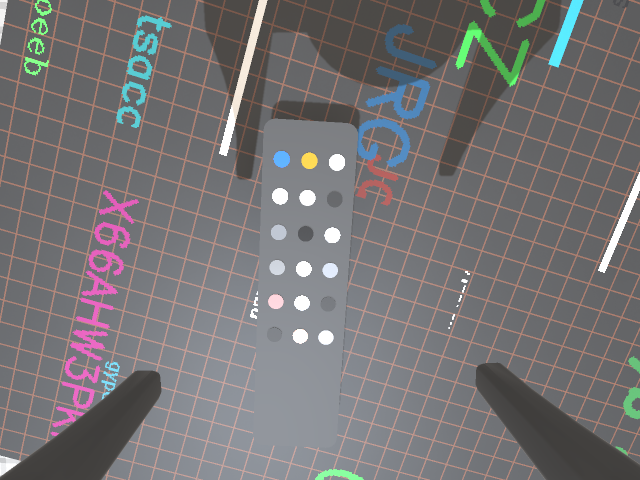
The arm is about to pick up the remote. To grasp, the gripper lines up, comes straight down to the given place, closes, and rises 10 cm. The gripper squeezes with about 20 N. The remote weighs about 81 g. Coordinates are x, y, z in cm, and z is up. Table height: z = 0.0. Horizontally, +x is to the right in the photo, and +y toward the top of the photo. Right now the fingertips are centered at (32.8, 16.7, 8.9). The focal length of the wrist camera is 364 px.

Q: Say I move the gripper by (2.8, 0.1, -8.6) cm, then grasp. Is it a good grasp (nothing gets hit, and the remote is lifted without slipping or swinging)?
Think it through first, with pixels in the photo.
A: Open fingertips: (291, 288) and (457, 284)
Their height above the table: 0.3 cm
Way in: a finger hits the remote at (286, 303).
Answer: No
